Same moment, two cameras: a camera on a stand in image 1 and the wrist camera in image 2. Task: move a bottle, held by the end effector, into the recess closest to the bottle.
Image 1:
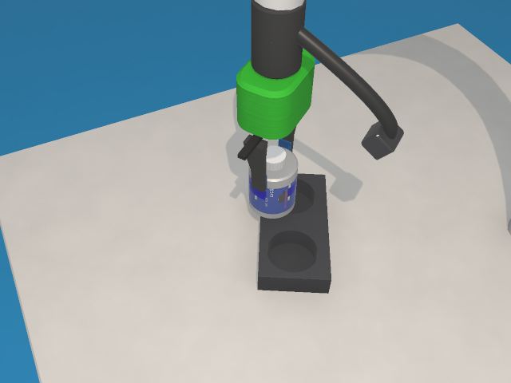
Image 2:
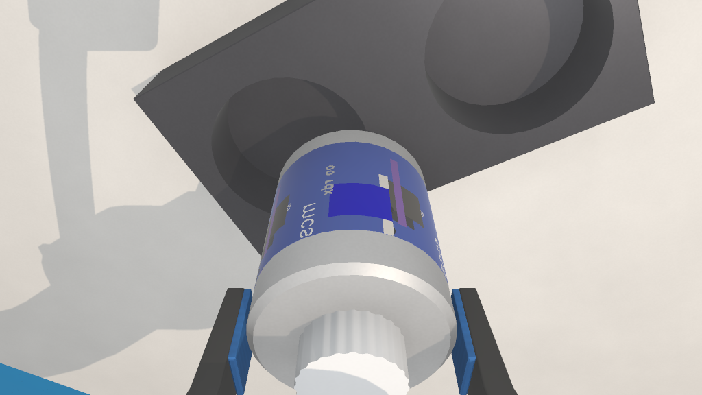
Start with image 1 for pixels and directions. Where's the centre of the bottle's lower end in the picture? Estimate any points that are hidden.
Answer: (271, 201)
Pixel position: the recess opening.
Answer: (291, 195)
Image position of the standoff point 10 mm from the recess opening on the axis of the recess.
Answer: (292, 189)
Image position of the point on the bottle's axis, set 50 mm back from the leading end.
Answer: (272, 172)
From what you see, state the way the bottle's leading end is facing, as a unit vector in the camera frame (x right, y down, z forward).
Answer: [0.01, 0.66, 0.76]
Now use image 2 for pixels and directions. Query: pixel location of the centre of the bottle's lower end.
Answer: (351, 192)
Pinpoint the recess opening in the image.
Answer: (291, 154)
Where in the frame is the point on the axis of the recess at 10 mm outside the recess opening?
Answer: (287, 168)
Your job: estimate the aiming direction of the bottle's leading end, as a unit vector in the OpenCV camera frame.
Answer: [0.00, -0.58, 0.81]
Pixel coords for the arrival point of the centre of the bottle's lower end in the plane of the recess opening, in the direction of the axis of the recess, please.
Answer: (351, 191)
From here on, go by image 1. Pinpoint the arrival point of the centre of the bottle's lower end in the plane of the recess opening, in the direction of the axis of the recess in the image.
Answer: (271, 201)
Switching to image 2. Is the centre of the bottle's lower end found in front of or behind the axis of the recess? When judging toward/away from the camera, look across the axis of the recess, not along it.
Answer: behind
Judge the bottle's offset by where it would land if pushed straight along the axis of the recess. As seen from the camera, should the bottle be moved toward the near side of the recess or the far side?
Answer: near
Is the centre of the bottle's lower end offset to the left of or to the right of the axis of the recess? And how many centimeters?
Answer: right, 2.34 cm
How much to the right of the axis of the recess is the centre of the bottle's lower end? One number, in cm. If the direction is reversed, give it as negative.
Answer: +2.34
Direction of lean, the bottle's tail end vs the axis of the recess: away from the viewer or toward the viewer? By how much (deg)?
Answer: away, 0.6°
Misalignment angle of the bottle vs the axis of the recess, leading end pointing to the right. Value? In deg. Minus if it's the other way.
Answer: -1.6
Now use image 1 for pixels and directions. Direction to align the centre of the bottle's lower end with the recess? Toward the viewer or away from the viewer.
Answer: away
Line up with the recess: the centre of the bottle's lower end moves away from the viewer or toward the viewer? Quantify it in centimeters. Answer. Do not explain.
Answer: away, 1.33 cm
